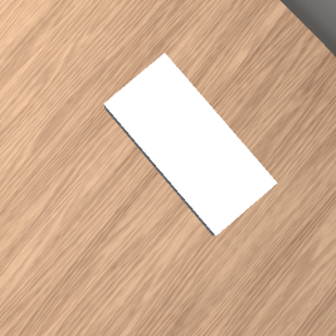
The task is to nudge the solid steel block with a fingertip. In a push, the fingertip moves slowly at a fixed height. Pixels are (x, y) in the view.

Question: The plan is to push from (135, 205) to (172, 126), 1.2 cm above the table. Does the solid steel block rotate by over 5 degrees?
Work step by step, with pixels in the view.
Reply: In the view, it goes mostly up.
The center of mass is at (188, 145).
The push's line passes left of the center of mass.
Pushing up, left of the center of mass, turns it clockwise.
Answer: Yes.
